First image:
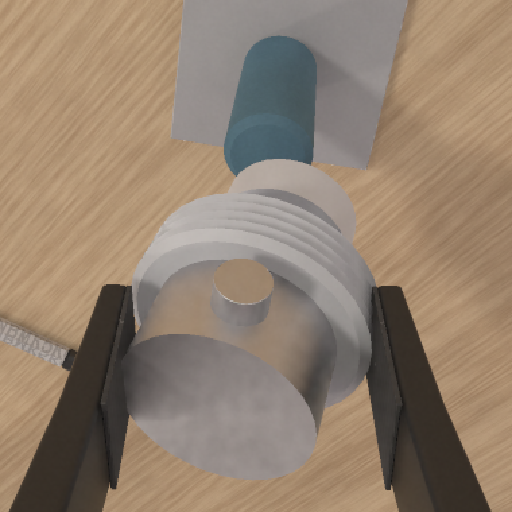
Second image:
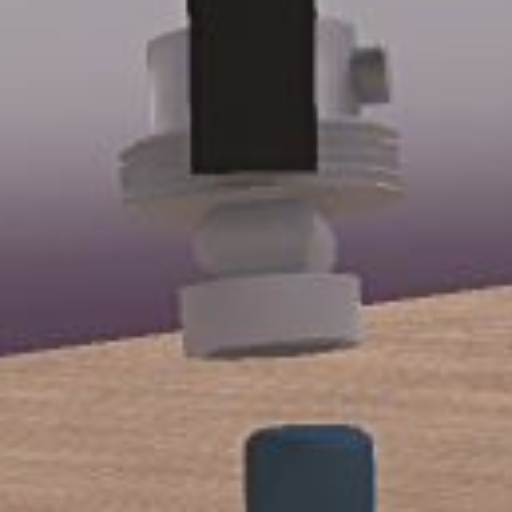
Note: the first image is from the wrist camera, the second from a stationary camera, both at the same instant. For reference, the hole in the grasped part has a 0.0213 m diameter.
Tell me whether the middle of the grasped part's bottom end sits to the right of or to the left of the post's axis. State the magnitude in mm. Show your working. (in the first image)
Leading end at (291, 212), post at (267, 156)
Gap along the axis ≈ 13.9 mm
Pushed straight on, it lands at (294, 176)
Its miss has a component of 28.5 px right
Scale that way ≈ 4.34 px/mm
Offset = 28.5 / 4.34 = 6.6 mm
=> 6.6 mm right
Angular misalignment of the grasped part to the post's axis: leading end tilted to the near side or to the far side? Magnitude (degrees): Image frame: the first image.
3 degrees to the near side
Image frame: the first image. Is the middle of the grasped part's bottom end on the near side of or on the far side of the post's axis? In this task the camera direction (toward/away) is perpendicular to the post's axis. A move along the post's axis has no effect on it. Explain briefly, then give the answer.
The first image: leading end at (291, 212), post at (267, 156)
The second image: leading end at (273, 350), post at (307, 431)
Let g be the gap along the axis, d the offset away from the first image's camera, and s the offset to the right in the first image
s ≈ 6.6 mm
In the first image it looks 11.2 mm out along the axis: 0.55 g + 0.84 d - 0.03 s = 11.2
In the second image it looks 13.0 mm out along the axis: 0.99 g + 0.01 d - 0.13 s = 13.0
Solving: g = 14.0 mm, d = 4.4 mm
=> Far side
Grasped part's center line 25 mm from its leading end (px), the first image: (258, 296)
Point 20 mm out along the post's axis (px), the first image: (259, 209)
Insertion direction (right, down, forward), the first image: [0.09, -0.46, 0.89]
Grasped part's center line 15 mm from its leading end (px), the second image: (266, 257)
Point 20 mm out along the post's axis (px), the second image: (303, 307)
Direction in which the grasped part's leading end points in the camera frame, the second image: [0.06, 0.99, -0.10]
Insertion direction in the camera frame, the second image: [0.04, 0.99, 0.10]
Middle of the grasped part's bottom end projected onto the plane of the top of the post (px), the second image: (276, 436)
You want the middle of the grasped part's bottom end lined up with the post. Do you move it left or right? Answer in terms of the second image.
Right
